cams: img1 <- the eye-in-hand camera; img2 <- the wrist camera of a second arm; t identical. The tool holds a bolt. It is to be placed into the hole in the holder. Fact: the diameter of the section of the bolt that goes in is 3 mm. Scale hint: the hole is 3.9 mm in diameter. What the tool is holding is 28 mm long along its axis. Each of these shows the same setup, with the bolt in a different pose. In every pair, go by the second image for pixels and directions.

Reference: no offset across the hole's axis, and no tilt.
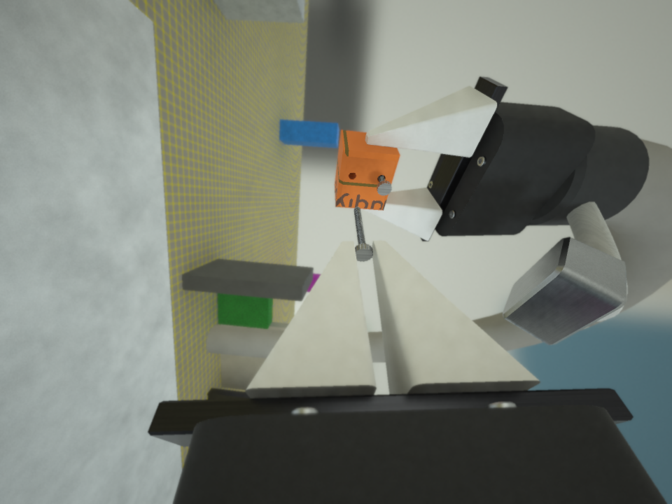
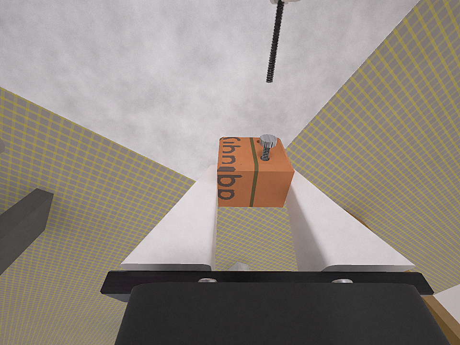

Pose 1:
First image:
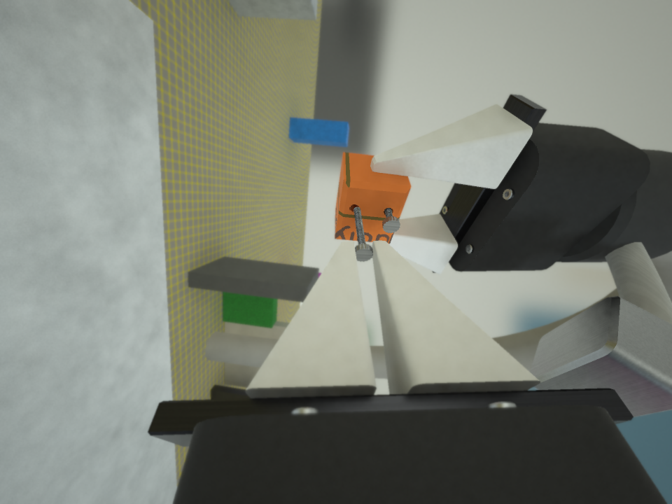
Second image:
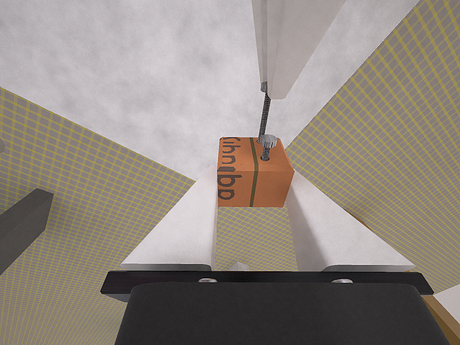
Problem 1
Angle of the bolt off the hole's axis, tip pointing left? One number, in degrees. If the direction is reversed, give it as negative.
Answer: 1
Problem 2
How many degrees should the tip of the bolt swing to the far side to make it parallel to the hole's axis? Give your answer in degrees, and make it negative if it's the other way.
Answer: -2
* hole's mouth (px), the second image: [260, 141]
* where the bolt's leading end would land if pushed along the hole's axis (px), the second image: [260, 142]
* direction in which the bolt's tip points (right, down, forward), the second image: [-0.03, 0.74, 0.67]
